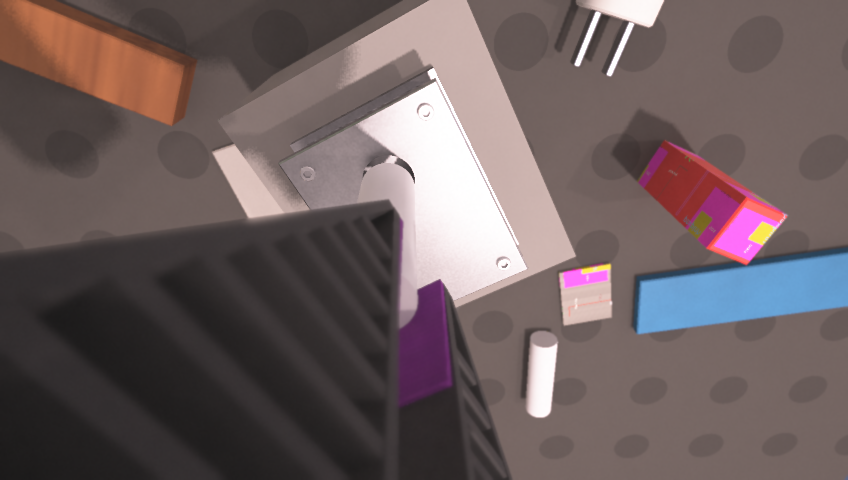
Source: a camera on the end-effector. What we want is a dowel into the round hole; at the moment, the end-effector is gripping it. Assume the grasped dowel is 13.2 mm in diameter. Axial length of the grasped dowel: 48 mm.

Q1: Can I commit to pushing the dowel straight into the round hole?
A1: Yes. It's lined up and straight, so push it straight in.
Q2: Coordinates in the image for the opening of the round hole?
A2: x=388, y=180
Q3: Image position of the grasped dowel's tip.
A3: x=387, y=188
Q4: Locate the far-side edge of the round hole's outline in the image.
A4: x=386, y=204
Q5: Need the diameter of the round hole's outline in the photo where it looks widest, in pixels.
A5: 53 px
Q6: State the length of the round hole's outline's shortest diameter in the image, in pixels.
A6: 49 px
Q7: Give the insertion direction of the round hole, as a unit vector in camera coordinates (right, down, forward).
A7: [-0.03, -0.48, 0.88]
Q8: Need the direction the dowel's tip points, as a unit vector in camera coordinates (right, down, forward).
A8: [-0.03, -0.48, 0.88]
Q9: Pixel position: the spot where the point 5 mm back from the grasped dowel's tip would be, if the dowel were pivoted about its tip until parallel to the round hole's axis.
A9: x=387, y=196
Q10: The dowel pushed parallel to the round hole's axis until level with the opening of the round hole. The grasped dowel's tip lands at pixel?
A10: x=388, y=180
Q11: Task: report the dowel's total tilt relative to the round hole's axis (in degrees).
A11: 0°
